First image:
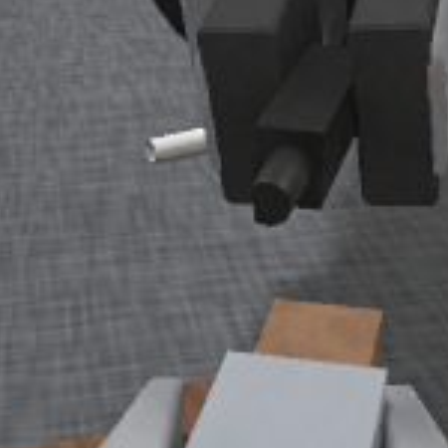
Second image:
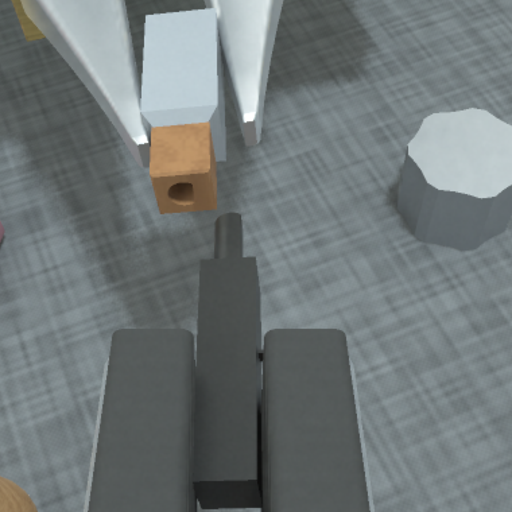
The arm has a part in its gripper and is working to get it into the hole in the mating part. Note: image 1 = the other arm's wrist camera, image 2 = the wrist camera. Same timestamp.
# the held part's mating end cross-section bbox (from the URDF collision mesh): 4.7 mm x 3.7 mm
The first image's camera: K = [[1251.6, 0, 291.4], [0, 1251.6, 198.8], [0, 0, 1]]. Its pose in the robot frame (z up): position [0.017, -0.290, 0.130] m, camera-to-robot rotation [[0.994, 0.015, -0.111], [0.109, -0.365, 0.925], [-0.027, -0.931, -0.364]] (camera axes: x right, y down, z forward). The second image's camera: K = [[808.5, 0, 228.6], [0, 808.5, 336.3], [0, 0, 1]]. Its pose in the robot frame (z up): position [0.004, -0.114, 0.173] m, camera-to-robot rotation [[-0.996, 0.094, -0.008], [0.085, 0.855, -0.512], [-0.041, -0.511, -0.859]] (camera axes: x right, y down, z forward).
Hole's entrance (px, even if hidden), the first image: x=326, y=349
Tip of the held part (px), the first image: x=267, y=204
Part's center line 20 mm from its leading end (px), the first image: x=308, y=131
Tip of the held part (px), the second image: x=232, y=223
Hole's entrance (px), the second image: x=184, y=193
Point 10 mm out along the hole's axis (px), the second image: x=183, y=245
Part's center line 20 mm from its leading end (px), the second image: x=230, y=349
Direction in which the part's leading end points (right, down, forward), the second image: [0.01, -0.85, 0.53]
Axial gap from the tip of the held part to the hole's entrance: 12.7 mm
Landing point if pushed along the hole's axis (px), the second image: x=230, y=155
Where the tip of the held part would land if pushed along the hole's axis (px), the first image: x=238, y=264
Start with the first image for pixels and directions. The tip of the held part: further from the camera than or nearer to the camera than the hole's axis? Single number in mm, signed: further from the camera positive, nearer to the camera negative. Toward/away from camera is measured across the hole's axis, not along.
-4.7
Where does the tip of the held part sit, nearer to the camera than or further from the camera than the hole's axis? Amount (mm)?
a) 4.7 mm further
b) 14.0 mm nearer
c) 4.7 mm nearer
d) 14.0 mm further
c
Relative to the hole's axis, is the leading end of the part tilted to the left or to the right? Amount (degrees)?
1.9 deg left
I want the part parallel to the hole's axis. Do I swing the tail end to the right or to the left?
Left
